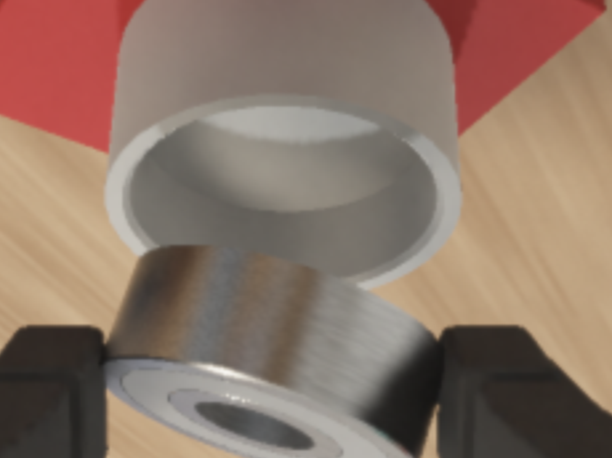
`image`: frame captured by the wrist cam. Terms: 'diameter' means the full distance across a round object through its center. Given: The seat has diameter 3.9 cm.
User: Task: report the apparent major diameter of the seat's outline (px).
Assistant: 309 px

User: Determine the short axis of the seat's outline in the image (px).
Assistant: 178 px

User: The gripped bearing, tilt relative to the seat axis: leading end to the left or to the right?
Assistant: Right

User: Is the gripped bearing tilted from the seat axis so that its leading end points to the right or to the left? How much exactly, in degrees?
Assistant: Right, 16.5 deg

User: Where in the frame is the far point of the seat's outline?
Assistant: [282, 290]

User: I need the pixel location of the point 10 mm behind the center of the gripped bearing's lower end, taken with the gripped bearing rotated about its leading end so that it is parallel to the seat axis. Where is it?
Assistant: [288, 396]

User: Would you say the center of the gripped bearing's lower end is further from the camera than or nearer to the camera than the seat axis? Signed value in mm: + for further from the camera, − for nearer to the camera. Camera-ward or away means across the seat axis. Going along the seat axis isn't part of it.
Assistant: -5

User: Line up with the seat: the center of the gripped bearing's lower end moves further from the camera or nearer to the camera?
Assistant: Further

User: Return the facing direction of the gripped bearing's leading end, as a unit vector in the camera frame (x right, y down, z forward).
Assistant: [0.30, -0.90, 0.32]

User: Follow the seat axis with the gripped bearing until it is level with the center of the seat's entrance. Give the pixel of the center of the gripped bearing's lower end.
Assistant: [291, 188]

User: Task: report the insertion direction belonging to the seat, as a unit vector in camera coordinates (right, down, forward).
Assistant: [0.02, -0.85, 0.52]

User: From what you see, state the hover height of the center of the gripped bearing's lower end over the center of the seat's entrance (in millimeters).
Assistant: 19 mm

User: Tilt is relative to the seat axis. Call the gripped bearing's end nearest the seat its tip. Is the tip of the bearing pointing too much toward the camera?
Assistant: Yes

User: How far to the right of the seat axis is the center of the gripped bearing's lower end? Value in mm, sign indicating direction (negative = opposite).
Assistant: +1

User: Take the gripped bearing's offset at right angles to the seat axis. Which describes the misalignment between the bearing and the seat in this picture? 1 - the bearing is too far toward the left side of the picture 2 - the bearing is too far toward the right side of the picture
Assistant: 2

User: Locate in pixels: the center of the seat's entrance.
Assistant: [282, 209]

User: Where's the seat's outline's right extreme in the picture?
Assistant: [436, 211]

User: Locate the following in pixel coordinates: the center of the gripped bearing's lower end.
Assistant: [289, 319]
